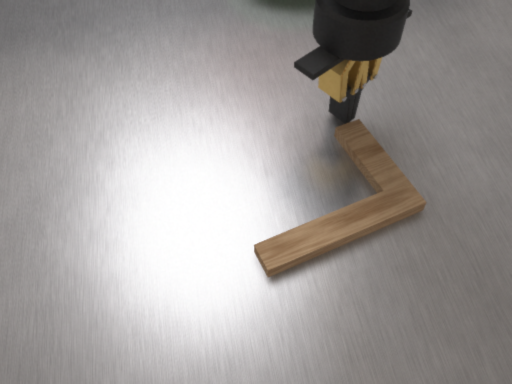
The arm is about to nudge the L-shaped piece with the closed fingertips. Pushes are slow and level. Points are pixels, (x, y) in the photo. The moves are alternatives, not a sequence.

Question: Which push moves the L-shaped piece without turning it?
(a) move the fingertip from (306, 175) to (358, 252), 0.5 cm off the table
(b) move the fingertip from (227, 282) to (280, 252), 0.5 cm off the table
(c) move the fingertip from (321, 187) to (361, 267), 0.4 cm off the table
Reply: (b)
